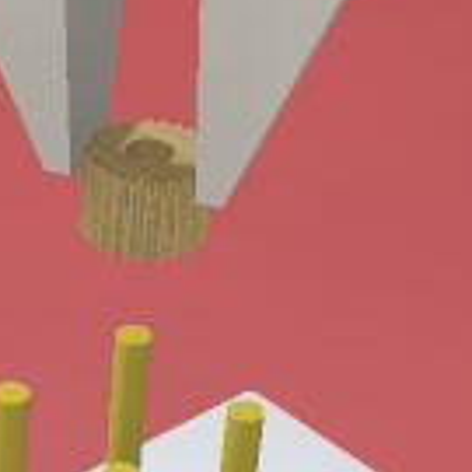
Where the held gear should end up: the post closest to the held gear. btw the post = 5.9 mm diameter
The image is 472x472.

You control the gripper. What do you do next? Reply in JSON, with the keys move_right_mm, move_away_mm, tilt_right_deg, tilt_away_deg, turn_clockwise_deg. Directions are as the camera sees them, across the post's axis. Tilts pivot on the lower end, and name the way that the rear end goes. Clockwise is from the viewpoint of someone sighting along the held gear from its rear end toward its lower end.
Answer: {"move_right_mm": -0.2, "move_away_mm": -0.9, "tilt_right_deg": 0, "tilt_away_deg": 0, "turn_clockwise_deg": 0}
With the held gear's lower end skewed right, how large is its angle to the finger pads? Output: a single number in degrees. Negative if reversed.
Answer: 0
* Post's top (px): (133, 334)
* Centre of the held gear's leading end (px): (143, 226)
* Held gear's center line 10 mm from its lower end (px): (147, 171)
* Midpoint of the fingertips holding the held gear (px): (149, 169)
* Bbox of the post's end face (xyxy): [115, 324, 151, 345]
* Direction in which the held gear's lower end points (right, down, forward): [0.01, 0.78, 0.63]
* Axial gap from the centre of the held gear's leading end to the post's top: 20 mm
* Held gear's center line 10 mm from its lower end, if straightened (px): (147, 171)
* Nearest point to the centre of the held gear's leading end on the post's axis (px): (141, 229)
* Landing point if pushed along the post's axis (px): (135, 332)
